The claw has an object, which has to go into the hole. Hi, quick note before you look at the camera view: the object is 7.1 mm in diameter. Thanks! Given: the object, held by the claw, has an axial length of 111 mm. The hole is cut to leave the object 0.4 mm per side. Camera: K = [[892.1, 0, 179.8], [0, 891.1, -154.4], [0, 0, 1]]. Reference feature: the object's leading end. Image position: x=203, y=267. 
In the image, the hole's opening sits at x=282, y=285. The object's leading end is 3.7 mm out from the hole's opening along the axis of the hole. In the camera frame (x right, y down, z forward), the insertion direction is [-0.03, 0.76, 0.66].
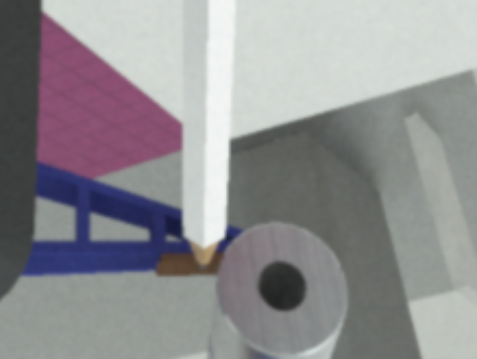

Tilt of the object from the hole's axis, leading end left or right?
Right
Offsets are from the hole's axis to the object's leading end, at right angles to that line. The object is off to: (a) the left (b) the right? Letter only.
a
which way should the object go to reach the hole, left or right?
right
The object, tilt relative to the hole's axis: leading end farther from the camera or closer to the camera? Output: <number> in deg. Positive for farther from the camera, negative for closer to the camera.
-4.5
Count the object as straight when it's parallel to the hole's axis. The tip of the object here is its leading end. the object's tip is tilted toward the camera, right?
yes
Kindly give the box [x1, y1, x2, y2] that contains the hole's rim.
[257, 261, 306, 311]
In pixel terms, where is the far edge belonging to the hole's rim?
x=285, y=261
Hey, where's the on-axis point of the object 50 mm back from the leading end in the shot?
x=207, y=55
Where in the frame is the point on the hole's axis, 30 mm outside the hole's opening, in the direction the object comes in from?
x=304, y=192
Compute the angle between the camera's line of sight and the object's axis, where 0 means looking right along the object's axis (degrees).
28.8 deg
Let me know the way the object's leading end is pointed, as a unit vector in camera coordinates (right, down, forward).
[0.00, 0.81, 0.59]
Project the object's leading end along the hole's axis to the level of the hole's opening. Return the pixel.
x=202, y=277
